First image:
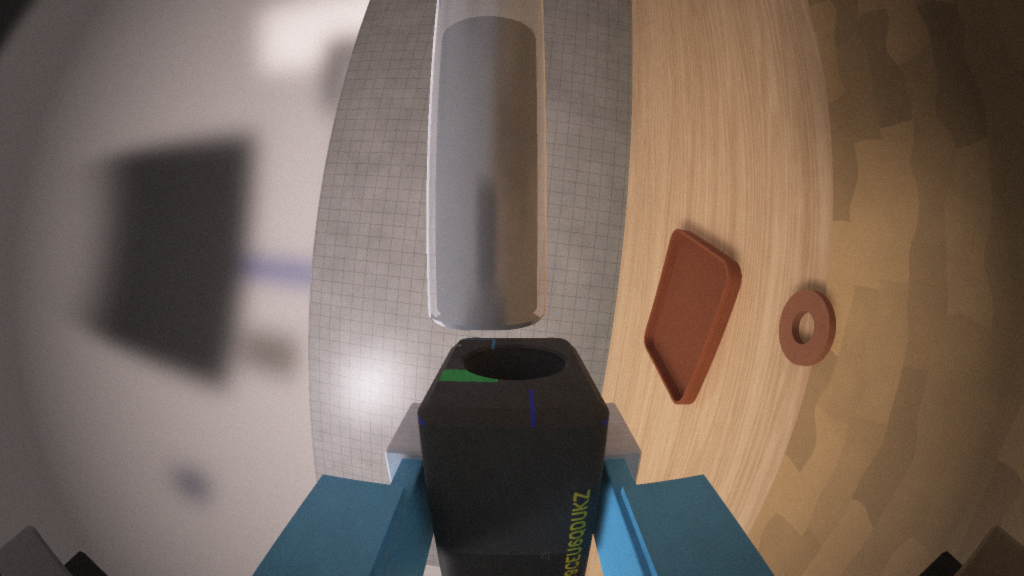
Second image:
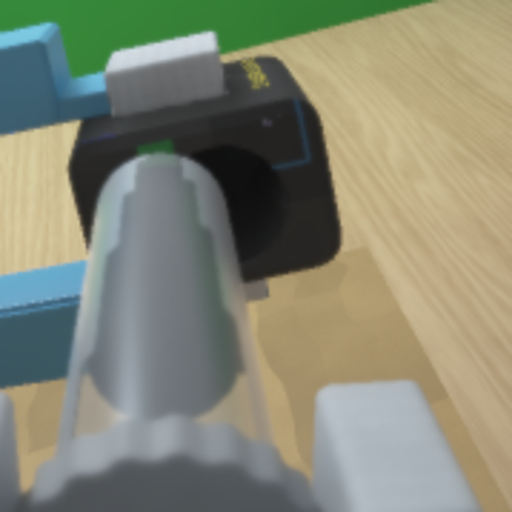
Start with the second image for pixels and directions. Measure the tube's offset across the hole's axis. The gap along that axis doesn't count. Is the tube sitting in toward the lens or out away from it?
in
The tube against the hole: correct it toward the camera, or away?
away
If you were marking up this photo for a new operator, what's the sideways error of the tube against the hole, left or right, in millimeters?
Left, 9.8 mm
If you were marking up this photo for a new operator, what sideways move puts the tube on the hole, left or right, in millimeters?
Right, 9.8 mm
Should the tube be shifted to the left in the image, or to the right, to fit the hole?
It should be shifted to the right.
